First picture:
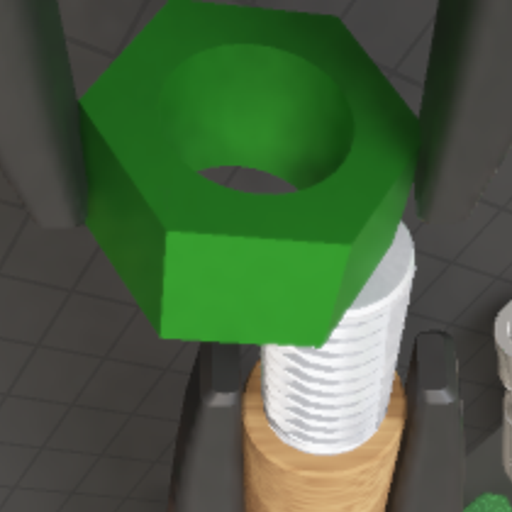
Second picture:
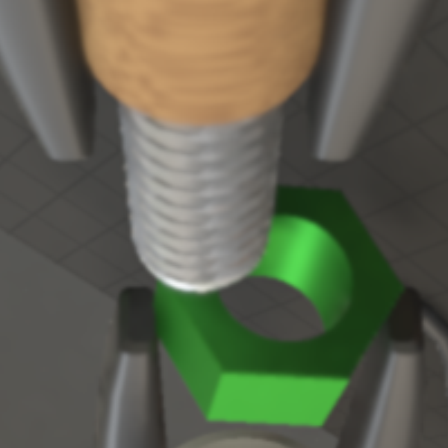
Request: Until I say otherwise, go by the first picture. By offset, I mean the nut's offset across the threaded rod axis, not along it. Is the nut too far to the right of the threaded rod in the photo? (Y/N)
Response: N
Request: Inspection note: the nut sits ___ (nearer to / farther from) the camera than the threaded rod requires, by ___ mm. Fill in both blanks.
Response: Nearer to, 3.4 mm
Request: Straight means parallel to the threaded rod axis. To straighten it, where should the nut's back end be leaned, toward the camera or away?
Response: It should be leaned toward the camera.
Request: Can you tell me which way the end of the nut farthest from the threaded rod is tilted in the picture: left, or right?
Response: Right
